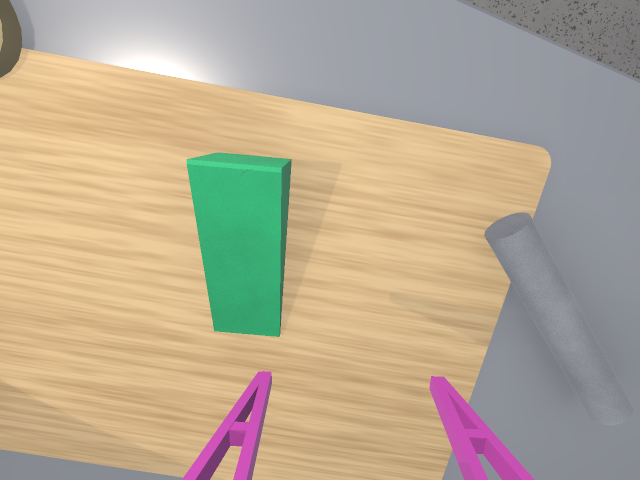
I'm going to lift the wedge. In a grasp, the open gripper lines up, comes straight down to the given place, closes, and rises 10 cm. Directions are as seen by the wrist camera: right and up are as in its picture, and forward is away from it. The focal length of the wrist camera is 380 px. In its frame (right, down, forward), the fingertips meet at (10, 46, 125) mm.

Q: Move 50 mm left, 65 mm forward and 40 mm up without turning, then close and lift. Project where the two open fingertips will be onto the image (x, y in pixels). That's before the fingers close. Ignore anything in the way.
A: (187, 249) and (291, 252)

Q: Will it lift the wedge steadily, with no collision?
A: Yes.
